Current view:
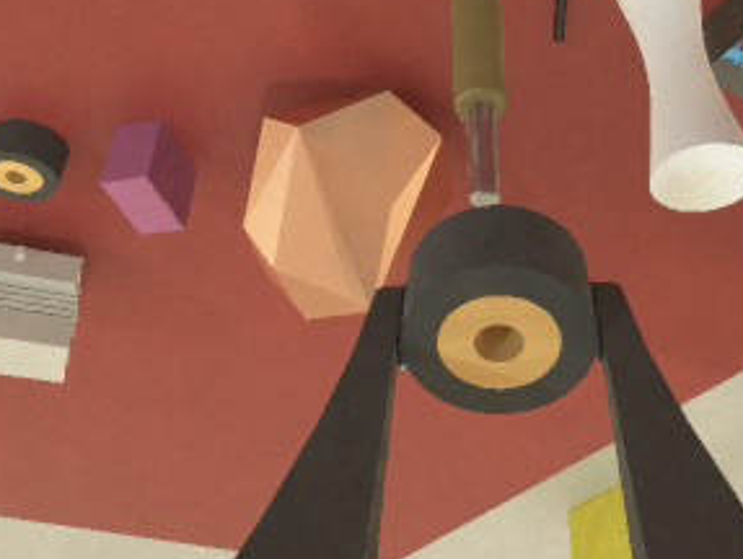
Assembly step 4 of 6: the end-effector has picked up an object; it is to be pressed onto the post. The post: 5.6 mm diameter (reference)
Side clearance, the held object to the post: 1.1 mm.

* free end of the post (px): [485, 201]
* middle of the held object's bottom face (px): [497, 275]
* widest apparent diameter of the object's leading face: 178 px
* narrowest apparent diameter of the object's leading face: 140 px
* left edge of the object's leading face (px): [408, 278]
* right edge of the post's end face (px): [500, 200]
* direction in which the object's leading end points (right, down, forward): [0.01, -0.48, 0.87]
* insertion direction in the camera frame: [-0.03, -0.75, 0.66]
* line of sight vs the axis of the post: 54 degrees
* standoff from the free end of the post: 17.9 mm
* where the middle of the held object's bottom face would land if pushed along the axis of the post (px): [492, 189]

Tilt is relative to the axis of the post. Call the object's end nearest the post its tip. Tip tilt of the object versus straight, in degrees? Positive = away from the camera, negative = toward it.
+19°

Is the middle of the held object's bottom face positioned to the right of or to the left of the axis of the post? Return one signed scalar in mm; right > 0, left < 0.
1.5

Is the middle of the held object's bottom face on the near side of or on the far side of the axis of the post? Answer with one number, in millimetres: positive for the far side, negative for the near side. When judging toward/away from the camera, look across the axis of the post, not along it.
-3.4

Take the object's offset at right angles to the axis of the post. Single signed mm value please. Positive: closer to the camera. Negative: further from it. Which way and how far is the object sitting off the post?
3.4
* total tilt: 20 degrees
